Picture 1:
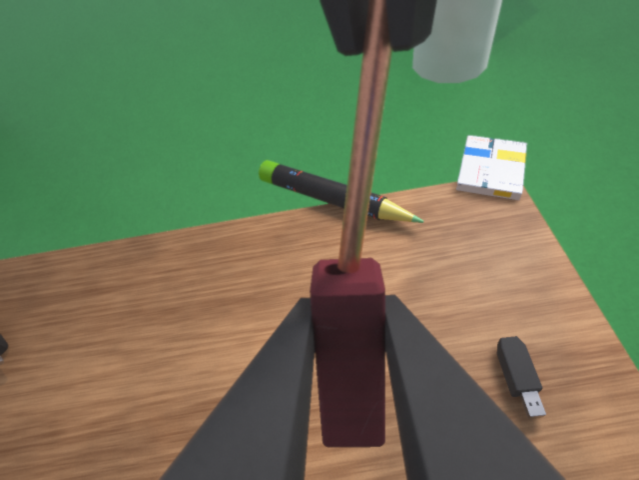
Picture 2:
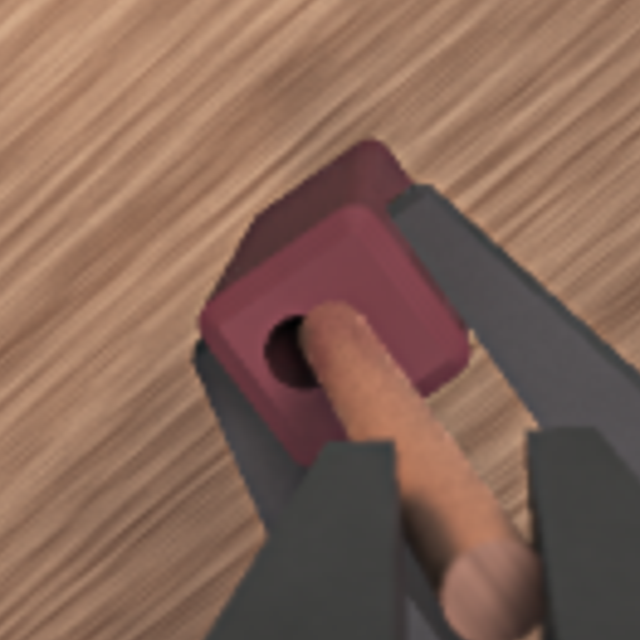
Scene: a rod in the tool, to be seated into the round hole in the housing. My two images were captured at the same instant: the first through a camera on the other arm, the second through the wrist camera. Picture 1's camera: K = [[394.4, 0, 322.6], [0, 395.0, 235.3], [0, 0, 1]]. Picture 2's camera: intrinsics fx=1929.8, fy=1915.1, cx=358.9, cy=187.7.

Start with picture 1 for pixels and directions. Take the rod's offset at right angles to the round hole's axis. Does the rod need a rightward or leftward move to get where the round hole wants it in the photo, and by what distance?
Leftward, 3.4 mm
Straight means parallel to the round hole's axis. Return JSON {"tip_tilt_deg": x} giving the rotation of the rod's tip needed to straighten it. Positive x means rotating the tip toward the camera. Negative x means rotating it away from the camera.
{"tip_tilt_deg": 5.7}
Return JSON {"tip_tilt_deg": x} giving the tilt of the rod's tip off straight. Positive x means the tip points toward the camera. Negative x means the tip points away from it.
{"tip_tilt_deg": -5.7}
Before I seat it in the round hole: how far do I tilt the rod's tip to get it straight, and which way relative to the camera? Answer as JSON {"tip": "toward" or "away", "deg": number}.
{"tip": "toward", "deg": 5.7}
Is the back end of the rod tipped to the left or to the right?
right
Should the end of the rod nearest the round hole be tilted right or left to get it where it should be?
right
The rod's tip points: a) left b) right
a
